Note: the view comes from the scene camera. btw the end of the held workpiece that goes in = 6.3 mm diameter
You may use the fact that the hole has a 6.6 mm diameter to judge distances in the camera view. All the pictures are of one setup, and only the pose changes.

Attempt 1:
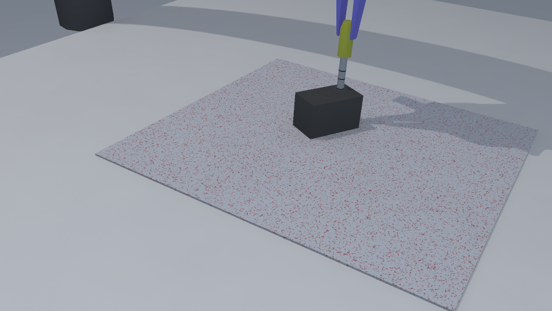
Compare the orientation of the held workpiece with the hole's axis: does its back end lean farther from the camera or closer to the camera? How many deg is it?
0°
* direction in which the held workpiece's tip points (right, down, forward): [-0.05, 0.86, 0.51]

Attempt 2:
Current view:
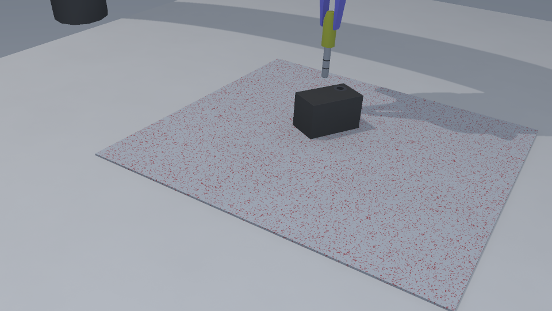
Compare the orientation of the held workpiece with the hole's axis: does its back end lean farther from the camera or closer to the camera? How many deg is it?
1° closer
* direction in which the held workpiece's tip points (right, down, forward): [-0.05, 0.85, 0.52]
